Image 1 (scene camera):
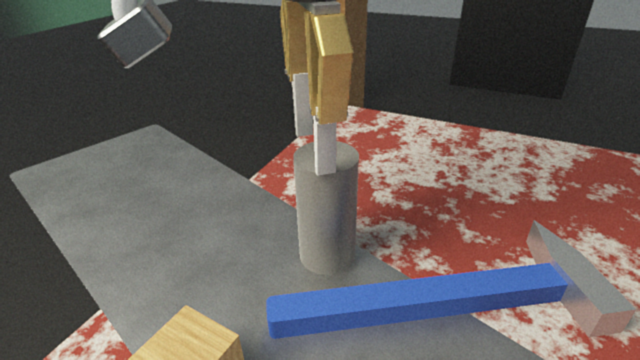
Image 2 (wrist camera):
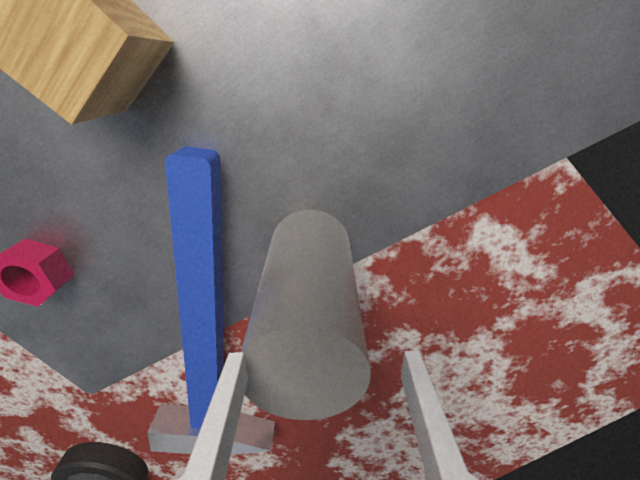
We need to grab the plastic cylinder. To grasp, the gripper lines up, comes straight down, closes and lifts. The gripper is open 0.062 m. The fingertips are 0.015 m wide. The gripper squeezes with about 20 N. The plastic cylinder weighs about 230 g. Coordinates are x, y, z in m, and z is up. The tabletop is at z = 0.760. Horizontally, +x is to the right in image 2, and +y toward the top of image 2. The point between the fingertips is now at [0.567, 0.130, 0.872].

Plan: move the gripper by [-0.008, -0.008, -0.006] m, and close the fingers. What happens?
It's held firmly, and lifts cleanly.

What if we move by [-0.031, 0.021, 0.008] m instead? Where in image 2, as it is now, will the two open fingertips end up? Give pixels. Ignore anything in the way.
[146, 342] and [325, 340]

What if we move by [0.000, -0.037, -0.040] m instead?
[267, 355] and [379, 354]
